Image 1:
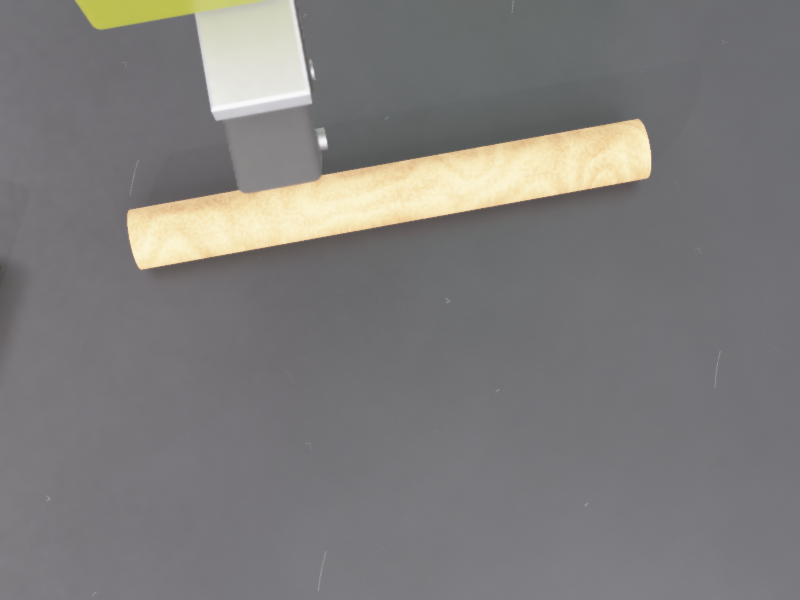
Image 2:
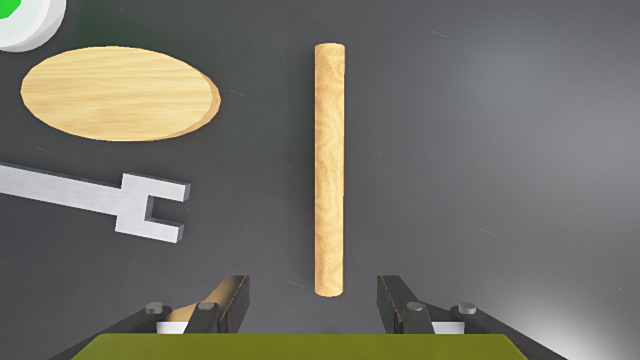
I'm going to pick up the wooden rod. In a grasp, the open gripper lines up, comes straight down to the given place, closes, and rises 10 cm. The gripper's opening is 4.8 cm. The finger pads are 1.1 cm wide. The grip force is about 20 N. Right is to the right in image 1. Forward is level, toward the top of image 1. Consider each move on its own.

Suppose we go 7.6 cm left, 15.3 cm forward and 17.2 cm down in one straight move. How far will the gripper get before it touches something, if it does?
All the way

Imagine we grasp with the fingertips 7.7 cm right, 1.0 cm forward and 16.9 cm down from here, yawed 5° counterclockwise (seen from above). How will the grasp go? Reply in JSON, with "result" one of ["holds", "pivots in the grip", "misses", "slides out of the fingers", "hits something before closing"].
{"result": "holds"}

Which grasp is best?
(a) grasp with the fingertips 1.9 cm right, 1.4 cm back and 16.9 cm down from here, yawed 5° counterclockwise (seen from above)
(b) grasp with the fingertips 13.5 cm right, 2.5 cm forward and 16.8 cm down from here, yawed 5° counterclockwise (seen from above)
(a)

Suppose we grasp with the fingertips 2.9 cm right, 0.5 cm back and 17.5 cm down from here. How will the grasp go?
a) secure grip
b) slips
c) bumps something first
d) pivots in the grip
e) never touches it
a

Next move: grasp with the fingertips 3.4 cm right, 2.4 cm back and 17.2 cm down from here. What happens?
A finger hits the wooden rod on the way in.

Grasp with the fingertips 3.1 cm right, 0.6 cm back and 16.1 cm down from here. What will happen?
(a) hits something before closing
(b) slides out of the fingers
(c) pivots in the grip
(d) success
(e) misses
b

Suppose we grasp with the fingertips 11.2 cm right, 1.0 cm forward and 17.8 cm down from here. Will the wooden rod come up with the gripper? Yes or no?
Yes

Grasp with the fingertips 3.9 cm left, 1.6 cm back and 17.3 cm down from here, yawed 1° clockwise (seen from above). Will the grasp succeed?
Yes.

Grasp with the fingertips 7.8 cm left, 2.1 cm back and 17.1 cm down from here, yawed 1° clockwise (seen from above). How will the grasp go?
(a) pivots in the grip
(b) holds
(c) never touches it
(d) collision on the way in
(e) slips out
c

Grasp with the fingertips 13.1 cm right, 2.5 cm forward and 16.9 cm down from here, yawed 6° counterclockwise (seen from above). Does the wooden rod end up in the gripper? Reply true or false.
false

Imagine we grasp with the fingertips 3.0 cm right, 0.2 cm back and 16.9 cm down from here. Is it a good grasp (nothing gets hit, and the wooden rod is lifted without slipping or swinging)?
Yes
